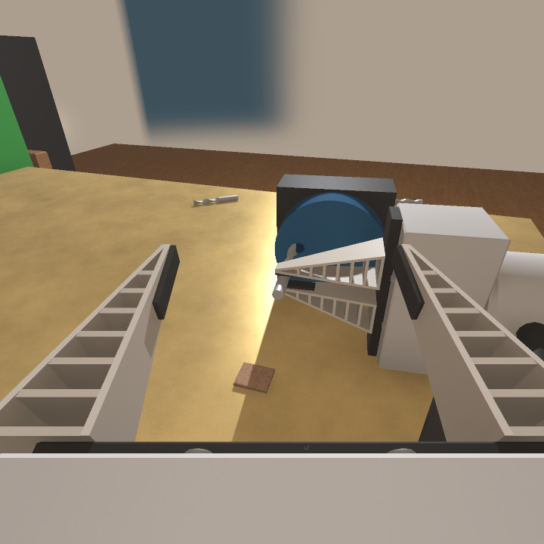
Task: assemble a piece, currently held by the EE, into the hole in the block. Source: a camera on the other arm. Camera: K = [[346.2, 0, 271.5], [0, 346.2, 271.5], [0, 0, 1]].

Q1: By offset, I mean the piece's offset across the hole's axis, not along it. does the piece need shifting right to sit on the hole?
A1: yes
